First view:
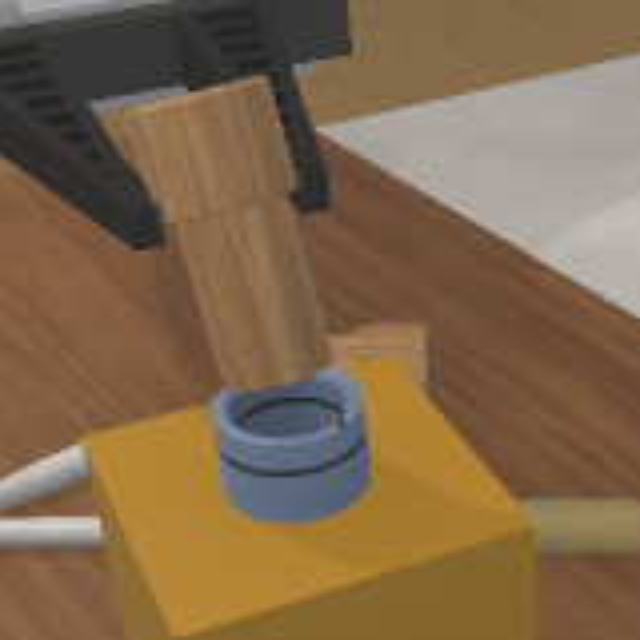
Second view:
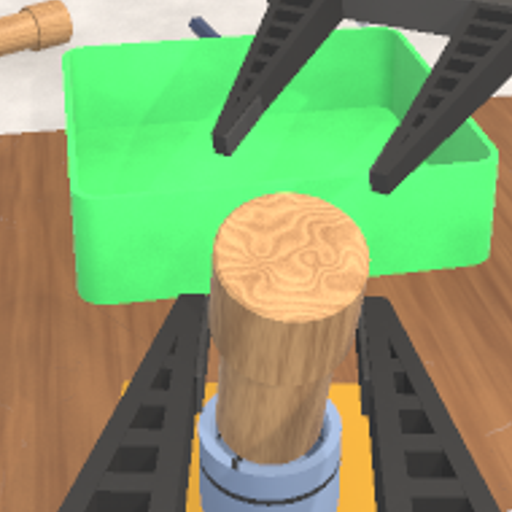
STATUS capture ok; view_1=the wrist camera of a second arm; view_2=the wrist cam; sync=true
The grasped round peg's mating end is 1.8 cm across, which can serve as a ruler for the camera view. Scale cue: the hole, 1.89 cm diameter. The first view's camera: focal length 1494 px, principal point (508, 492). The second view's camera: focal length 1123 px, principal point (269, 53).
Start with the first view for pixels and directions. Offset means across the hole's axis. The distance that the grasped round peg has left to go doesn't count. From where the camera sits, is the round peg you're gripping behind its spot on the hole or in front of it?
Behind

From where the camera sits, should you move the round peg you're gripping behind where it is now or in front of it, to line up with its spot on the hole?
In front

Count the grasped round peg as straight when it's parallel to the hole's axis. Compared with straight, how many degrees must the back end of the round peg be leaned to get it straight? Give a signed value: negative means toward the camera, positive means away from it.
-19°

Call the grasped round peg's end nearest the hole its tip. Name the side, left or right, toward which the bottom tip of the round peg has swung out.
right

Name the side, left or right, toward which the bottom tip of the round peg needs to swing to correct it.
left

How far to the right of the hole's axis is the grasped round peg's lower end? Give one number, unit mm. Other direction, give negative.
-1
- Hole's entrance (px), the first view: (287, 402)
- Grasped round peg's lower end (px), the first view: (280, 373)
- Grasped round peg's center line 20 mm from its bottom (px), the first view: (244, 254)
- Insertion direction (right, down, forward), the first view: [0.02, 0.80, 0.60]
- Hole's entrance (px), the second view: (270, 423)
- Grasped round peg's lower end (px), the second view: (269, 414)
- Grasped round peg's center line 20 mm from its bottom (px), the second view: (278, 349)
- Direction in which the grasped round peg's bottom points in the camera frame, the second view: [-0.07, 0.72, 0.69]
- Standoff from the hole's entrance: 4 mm
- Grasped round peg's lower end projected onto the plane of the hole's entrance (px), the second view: (269, 433)
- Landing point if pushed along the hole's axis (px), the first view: (283, 395)

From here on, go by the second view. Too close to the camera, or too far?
Too close.
